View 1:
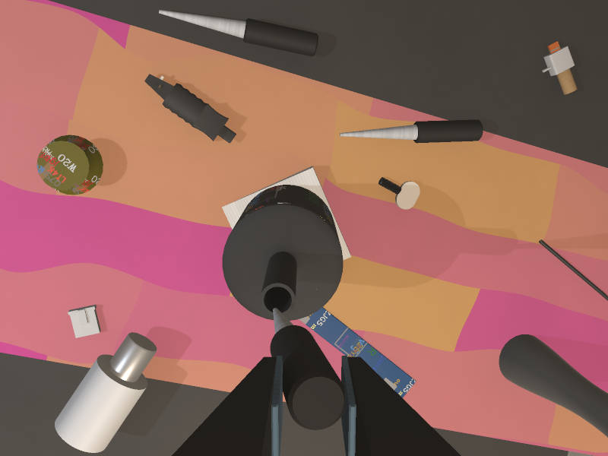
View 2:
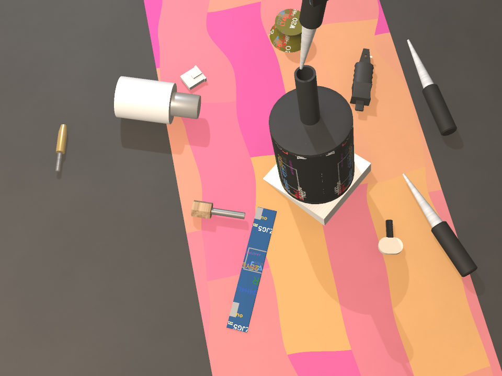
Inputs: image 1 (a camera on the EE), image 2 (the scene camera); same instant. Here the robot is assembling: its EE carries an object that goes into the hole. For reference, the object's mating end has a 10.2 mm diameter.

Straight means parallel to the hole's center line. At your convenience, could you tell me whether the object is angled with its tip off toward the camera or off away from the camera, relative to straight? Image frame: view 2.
Away
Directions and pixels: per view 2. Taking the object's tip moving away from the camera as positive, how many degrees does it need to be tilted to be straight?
-5°
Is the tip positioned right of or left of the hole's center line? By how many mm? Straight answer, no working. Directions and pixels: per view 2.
2.2 mm left
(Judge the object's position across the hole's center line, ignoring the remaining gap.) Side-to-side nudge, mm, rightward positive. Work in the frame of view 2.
2.2 mm
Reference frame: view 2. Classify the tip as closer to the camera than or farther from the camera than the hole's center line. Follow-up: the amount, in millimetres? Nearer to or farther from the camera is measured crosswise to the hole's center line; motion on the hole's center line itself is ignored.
0.2 mm closer
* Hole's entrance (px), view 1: (277, 300)
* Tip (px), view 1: (275, 310)
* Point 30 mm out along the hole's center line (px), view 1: (273, 327)
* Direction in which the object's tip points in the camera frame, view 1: [-0.16, -0.08, 0.98]
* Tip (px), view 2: (301, 68)
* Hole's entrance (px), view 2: (304, 73)
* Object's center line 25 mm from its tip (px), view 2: (305, 46)
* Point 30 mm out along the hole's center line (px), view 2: (301, 45)
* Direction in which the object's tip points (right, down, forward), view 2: [-0.04, 0.42, 0.91]
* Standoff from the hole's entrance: 6.7 mm
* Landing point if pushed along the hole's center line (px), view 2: (301, 74)
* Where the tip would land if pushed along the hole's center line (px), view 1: (276, 304)
